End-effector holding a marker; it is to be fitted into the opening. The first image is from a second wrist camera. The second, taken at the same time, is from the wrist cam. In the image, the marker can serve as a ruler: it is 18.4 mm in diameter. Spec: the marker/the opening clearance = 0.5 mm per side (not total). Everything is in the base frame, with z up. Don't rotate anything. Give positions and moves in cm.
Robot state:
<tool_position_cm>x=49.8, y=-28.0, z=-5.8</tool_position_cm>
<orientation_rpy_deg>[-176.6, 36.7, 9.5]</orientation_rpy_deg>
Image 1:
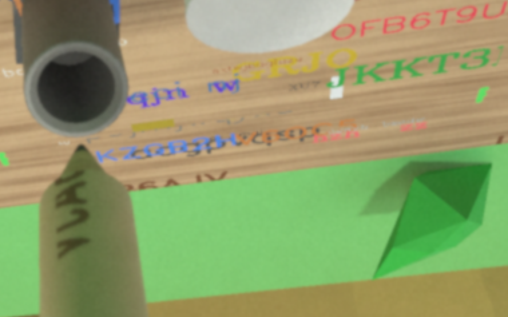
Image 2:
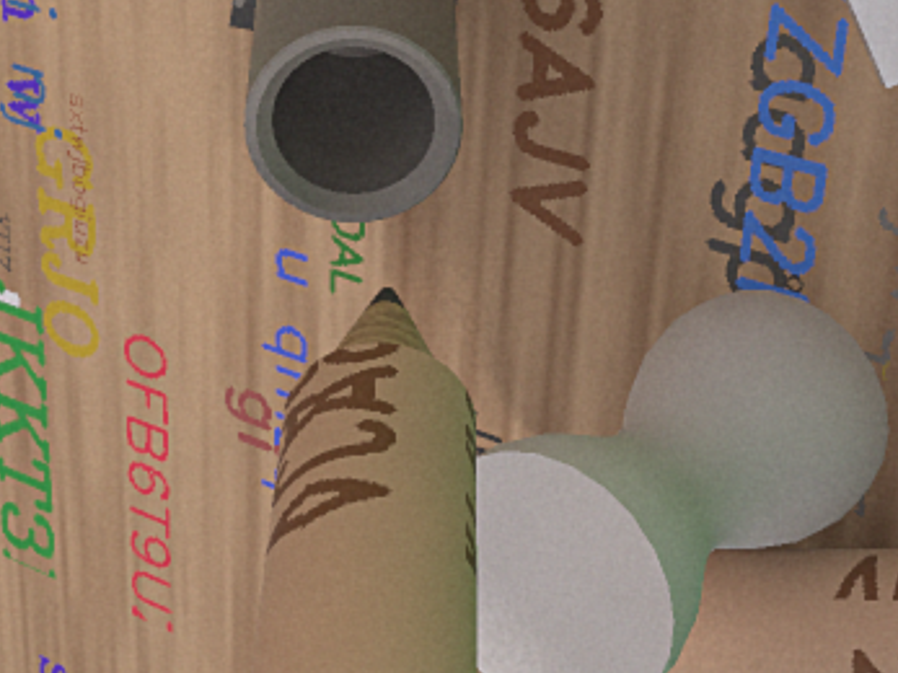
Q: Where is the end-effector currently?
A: x=49.8, y=-28.0, z=-5.8

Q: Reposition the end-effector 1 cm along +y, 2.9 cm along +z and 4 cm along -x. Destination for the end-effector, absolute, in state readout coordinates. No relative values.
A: x=45.8, y=-27.0, z=-2.9
